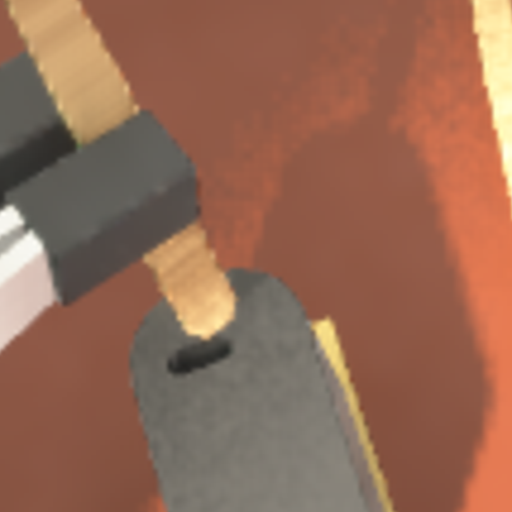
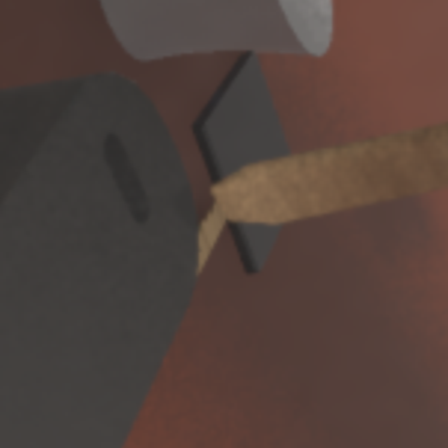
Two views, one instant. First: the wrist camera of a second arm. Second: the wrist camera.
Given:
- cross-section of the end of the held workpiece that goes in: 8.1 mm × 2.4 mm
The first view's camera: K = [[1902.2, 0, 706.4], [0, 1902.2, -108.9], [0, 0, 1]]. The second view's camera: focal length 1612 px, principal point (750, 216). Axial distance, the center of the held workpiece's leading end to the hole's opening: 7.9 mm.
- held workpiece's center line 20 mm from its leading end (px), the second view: (426, 160)
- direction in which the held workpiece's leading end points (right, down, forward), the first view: [0.04, 0.62, 0.78]
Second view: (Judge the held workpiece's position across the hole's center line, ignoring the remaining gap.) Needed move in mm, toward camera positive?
2 mm
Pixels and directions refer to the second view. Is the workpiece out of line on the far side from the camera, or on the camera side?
On the far side from the camera, 2 mm.
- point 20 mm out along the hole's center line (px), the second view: (328, 147)
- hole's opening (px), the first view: (200, 355)
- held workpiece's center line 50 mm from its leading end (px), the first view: (117, 142)
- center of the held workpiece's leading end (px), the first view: (217, 324)
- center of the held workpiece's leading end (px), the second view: (222, 203)
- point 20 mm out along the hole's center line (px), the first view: (167, 306)
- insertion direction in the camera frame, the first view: [0.00, 0.54, 0.84]
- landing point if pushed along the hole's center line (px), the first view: (228, 343)
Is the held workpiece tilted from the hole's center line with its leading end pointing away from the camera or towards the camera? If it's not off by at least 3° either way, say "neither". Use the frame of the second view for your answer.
towards
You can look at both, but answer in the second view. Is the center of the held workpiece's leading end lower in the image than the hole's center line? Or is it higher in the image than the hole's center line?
lower
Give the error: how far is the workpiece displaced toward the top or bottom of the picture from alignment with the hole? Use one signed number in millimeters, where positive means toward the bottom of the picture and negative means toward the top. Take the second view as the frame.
+4 mm
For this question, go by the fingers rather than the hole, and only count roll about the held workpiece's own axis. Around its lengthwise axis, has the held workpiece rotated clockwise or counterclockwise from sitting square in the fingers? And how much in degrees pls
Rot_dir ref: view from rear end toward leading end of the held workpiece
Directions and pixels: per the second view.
0°
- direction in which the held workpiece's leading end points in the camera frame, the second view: [-0.98, 0.21, 0.01]
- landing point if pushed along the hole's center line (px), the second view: (144, 215)
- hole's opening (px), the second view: (127, 179)
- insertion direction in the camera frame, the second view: [-0.98, 0.15, 0.10]
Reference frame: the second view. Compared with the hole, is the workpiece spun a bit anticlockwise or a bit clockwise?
anticlockwise
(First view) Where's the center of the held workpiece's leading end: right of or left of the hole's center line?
right
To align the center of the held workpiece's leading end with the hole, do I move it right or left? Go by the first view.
left
